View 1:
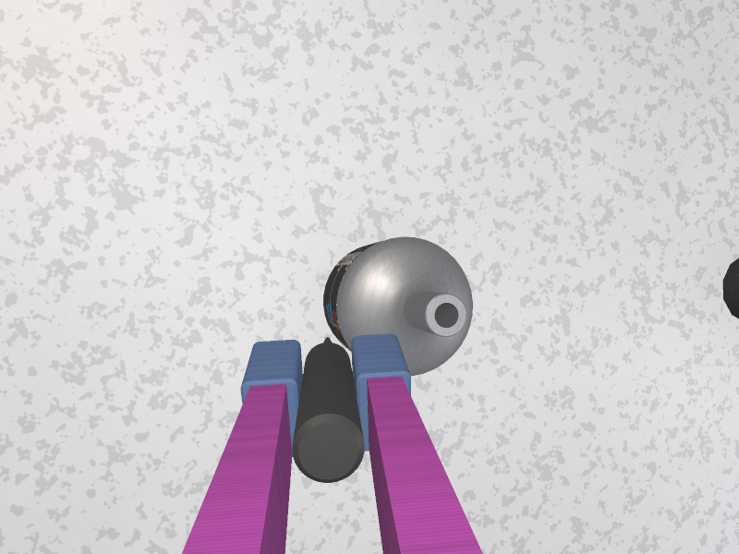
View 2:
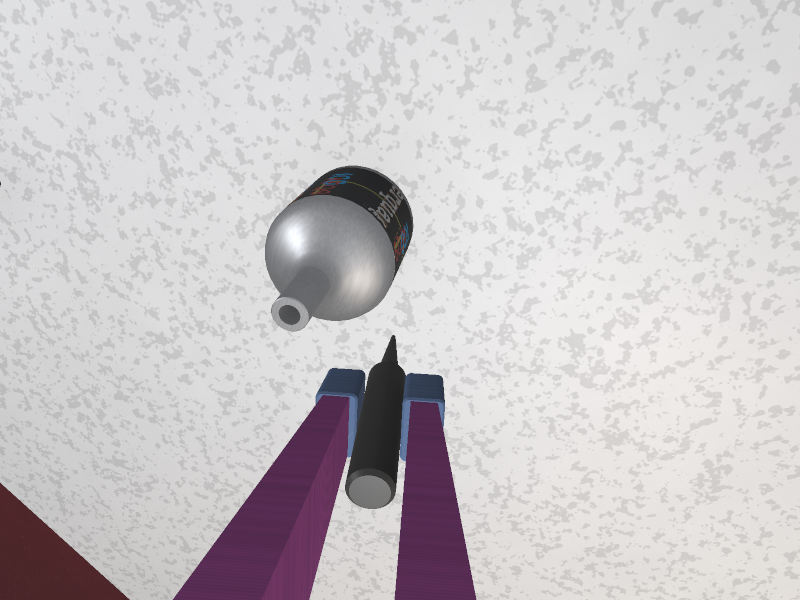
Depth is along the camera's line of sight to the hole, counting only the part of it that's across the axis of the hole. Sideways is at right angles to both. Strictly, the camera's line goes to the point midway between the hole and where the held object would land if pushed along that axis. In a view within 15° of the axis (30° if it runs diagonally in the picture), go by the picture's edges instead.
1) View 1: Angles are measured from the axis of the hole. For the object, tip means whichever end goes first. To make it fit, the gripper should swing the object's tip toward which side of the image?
Left
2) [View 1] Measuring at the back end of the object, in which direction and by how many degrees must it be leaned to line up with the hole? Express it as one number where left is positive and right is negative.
-6.8°
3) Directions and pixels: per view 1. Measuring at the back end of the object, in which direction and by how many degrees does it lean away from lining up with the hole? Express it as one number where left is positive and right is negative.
+6.8°
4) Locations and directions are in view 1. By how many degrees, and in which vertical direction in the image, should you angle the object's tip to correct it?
6.0° down
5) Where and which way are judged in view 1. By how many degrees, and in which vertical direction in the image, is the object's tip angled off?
6.0° up
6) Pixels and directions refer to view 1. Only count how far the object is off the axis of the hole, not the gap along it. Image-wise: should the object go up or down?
Up
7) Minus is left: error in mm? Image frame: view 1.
-40 mm
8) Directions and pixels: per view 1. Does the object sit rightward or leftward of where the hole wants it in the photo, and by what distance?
Leftward, 40 mm
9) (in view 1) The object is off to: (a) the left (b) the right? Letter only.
a
